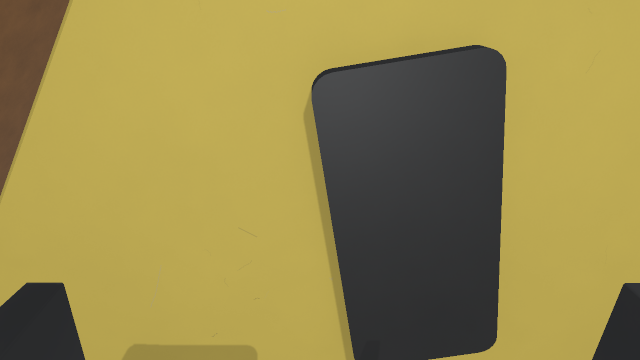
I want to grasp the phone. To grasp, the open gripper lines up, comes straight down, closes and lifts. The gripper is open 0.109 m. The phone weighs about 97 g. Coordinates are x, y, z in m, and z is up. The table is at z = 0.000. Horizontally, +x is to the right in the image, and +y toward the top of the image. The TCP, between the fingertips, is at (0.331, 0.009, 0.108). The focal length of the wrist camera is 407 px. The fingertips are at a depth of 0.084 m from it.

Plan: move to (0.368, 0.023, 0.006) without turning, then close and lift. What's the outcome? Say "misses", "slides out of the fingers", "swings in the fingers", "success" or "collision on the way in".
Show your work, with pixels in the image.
Open fingertips: (282, 117) and (537, 122)
Their height above the table: 0.006 m
Way in: clear.
The fingers overlap it by 0.004 m from their tips.
Width at the pads: 0.081 m
Once gripped, the pads press on it about 5° from head-on.
Weight: about 97 g
Center of mass: (415, 230), 0.055 m horizontally from the middle of where it's gripped
The pads can hold that.
Answer: success
